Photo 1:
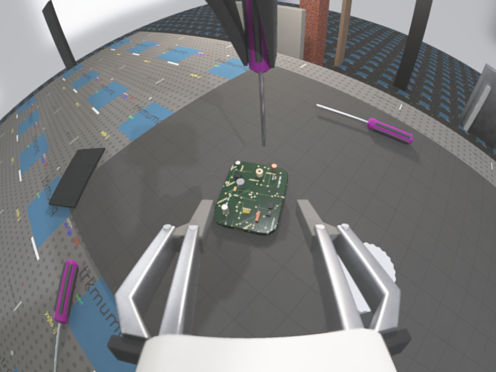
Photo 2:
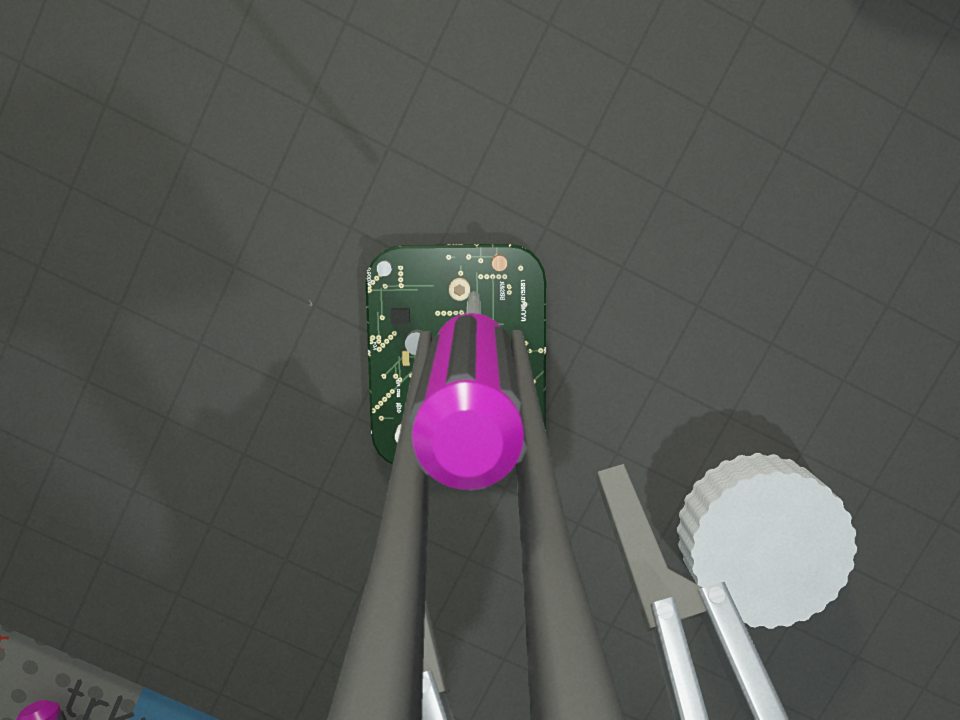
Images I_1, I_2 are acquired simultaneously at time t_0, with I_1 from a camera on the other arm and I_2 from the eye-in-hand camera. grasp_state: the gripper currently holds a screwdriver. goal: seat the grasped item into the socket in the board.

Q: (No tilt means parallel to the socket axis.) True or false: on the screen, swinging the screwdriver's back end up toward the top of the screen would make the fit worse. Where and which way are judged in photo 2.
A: False
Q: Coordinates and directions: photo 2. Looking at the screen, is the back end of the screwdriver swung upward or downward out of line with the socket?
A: downward
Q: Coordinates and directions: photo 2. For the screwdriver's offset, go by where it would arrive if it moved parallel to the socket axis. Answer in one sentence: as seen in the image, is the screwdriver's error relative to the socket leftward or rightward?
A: Its error is rightward.
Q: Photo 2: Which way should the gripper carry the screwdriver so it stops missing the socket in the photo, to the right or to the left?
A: It should carry it to the left.
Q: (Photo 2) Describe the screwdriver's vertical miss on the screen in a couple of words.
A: Too far up
